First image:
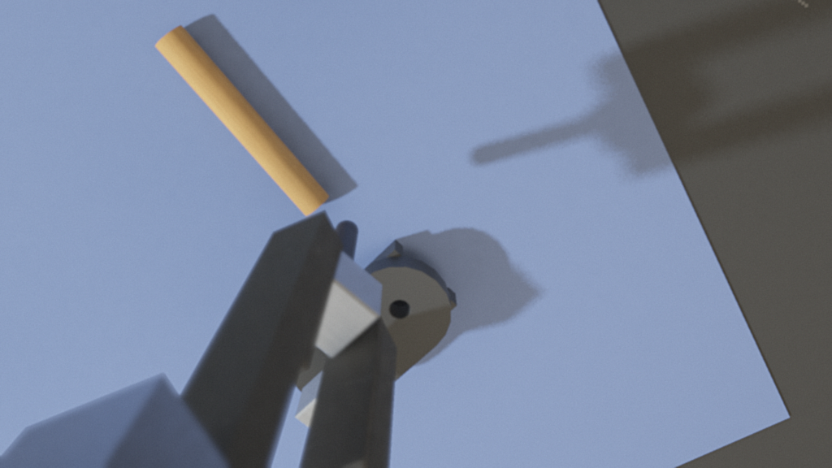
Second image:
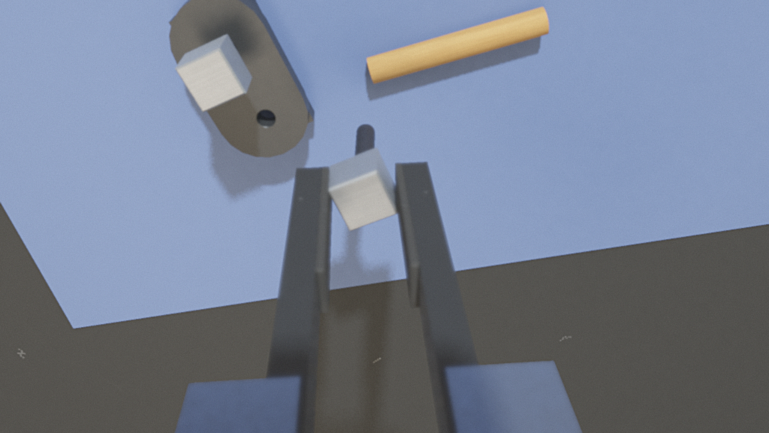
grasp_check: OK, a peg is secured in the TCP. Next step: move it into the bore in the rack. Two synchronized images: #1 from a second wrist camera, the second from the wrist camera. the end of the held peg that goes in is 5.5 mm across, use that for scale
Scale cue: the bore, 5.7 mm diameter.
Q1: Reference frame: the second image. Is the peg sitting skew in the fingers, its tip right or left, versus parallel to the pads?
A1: right
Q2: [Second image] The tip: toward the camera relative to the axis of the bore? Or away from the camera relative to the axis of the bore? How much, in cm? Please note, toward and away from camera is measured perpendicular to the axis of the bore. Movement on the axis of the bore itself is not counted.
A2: toward, 0.5 cm
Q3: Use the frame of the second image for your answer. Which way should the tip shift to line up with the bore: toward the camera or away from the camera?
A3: away
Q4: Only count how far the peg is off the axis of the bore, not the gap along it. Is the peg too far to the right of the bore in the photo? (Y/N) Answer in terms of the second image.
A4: Y
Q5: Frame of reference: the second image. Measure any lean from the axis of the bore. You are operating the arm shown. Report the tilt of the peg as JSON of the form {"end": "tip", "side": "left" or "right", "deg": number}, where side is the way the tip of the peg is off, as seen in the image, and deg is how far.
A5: {"end": "tip", "side": "right", "deg": 2.7}
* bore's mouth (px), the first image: (399, 309)
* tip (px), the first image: (347, 230)
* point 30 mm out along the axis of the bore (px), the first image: (396, 372)
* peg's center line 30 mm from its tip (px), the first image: (334, 292)
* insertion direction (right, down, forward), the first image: [0.00, -0.37, 0.93]
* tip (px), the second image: (365, 132)
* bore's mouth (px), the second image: (266, 118)
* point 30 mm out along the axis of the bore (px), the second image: (253, 164)
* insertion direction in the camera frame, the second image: [-0.06, -0.54, 0.84]
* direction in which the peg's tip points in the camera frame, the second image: [-0.01, -0.54, 0.84]
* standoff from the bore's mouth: 1.2 cm
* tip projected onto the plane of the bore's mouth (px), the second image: (364, 115)
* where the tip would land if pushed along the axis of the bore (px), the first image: (351, 212)
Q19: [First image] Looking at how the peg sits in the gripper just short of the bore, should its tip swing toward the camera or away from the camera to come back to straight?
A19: Its tip should swing 2.3° away from the camera.
